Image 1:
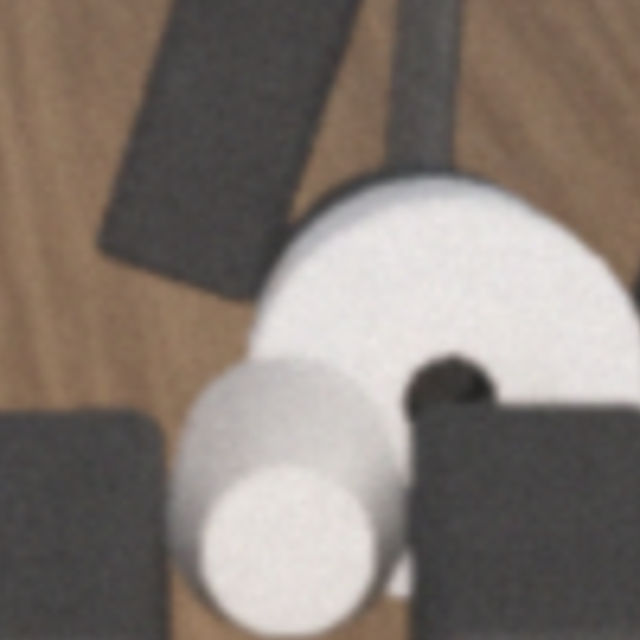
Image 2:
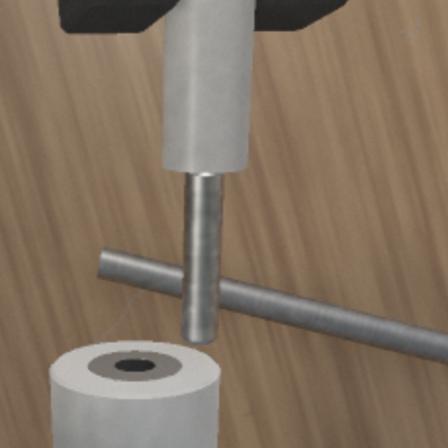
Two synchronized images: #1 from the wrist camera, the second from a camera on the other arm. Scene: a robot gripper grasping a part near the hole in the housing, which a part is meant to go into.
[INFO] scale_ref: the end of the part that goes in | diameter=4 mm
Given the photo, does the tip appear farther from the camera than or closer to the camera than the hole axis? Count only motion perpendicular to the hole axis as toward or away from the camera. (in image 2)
farther
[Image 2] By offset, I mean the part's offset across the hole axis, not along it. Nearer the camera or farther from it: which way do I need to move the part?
Nearer the camera.
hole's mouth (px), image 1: [450, 402]
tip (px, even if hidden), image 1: [285, 410]
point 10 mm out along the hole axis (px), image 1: [462, 428]
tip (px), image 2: [199, 341]
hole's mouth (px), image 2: [134, 365]
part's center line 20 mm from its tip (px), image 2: [205, 145]
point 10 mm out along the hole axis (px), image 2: [134, 271]
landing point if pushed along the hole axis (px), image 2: [199, 358]
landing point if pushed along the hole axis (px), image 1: [285, 406]
